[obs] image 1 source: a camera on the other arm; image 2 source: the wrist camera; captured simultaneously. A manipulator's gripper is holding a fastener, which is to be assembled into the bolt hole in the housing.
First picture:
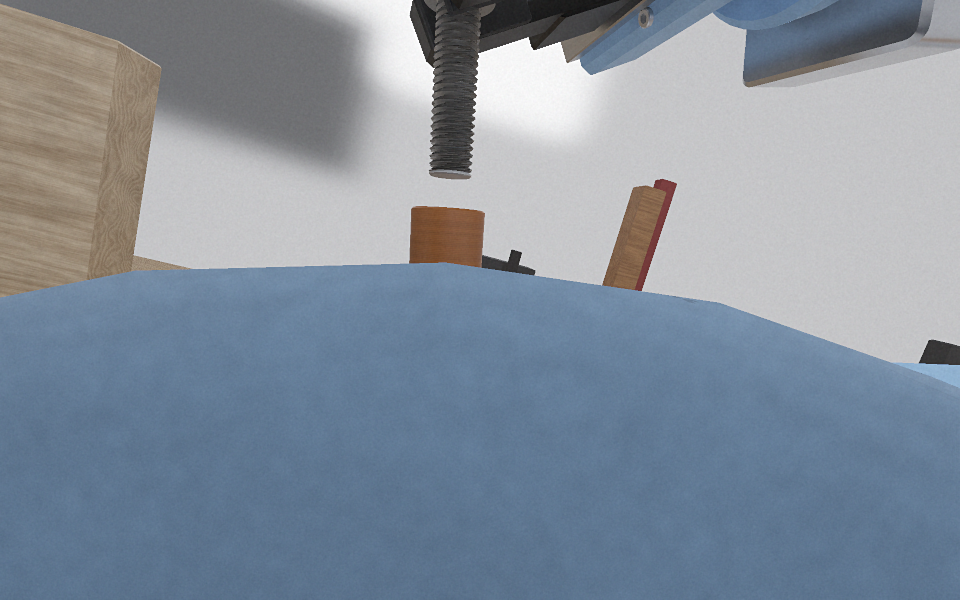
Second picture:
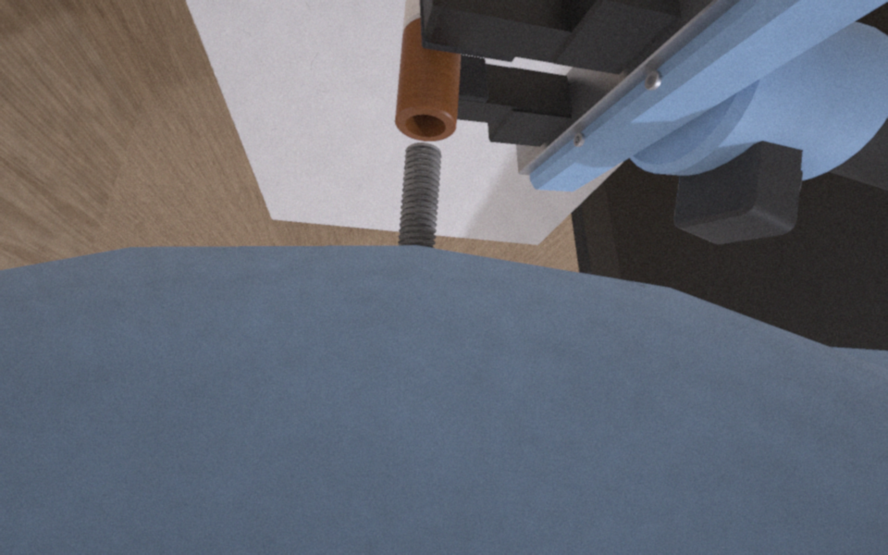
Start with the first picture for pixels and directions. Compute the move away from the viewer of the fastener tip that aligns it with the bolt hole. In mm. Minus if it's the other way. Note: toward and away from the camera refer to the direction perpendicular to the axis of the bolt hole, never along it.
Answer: 0.0
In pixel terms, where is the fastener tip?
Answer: (450,176)
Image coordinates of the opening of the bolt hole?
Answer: (448,209)
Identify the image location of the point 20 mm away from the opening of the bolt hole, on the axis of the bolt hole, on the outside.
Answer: (453,117)
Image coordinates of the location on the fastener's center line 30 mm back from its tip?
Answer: (457,33)
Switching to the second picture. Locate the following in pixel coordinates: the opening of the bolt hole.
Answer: (425,126)
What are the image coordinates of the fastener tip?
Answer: (423,151)
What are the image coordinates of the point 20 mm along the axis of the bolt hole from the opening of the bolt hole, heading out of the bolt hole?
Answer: (420,195)
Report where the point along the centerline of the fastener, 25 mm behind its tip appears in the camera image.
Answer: (417,240)
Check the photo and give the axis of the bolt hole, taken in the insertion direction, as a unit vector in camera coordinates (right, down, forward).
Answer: [0.06, -0.98, 0.17]
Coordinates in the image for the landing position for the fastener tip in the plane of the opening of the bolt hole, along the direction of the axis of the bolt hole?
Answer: (425,126)
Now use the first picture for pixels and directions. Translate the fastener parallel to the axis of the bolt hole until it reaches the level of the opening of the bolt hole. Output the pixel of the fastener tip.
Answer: (448,209)
